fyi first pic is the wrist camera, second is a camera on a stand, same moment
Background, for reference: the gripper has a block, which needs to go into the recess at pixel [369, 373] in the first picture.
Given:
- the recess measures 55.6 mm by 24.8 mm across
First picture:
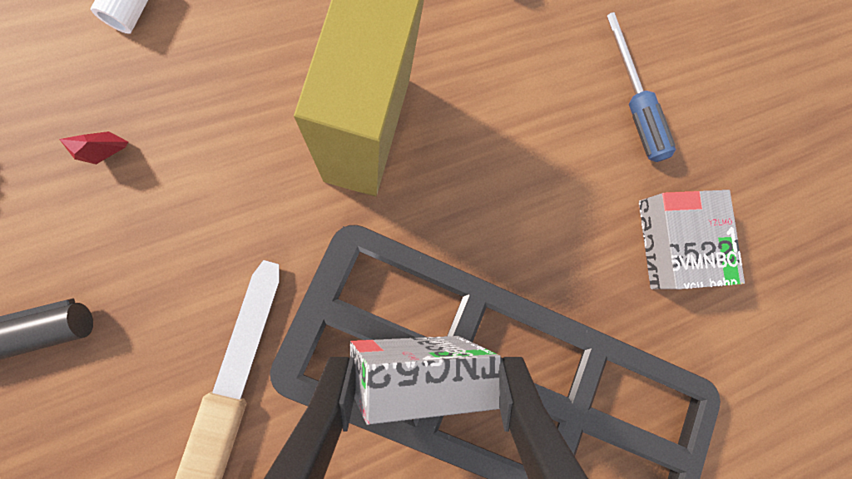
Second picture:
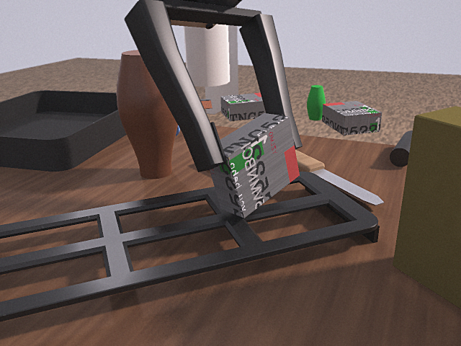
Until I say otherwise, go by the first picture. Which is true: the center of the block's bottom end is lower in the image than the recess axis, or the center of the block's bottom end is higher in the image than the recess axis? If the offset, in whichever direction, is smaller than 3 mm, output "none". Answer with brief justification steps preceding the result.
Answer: Leading end at (405, 360), recess at (369, 373)
Gap along the axis ≈ 8.0 mm
Pushed straight in, it lands at (404, 357)
Its miss has a component of 14.8 px toward the top of the picture
Scale that way ≈ 2.2 px/mm
Offset = 14.8 / 2.2 = 6.7 mm
Answer: Higher
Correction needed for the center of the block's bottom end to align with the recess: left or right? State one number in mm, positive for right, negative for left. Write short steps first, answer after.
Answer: Leading end at (405, 360), recess at (369, 373)
Gap along the axis ≈ 8.0 mm
Pushed straight in, it lands at (404, 357)
Its miss has a component of 34.5 px right
Scale that way ≈ 2.14 px/mm
Offset = 34.5 / 2.14 = 16.1 mm
Answer: -16.1
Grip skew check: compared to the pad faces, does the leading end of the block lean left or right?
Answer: Left
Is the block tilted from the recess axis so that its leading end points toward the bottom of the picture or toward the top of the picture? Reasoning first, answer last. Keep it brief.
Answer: Leading end at (405, 360)
30 mm back along its center line: (428, 379)
If it were straight, that would be at (412, 374)
The difference has a component of 6.3 px toward the bottom of the picture
At about 2.72 px/mm, that's 6.3 / 2.72 = 2.3 mm
Its tail end leans asin(2.3 / 30) = 4° that way, so its leading end points toward the top of the picture
Answer: Up
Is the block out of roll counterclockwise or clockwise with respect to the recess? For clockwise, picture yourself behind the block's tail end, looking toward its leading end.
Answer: Counterclockwise
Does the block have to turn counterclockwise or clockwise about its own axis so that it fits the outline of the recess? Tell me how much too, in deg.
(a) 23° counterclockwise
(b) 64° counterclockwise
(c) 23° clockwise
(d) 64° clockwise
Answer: c
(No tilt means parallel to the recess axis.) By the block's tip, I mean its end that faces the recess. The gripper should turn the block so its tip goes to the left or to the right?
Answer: So the tip goes to the right.
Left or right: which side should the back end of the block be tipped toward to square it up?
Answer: Left
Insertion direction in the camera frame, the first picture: [-0.13, 0.12, 0.98]
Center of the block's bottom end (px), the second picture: (261, 192)
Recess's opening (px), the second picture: (270, 192)
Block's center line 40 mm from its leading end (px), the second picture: (247, 133)
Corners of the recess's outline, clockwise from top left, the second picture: (223, 192), (299, 178), (317, 192), (237, 208)
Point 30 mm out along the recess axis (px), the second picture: (270, 149)
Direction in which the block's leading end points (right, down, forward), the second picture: [0.23, 0.86, 0.46]
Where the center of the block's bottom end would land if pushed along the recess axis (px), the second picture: (261, 204)
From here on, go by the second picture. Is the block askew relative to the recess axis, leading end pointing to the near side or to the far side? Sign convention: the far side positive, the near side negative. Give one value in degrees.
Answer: 6
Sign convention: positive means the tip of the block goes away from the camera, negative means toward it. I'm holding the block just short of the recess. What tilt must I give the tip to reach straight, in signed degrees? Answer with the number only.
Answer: -6
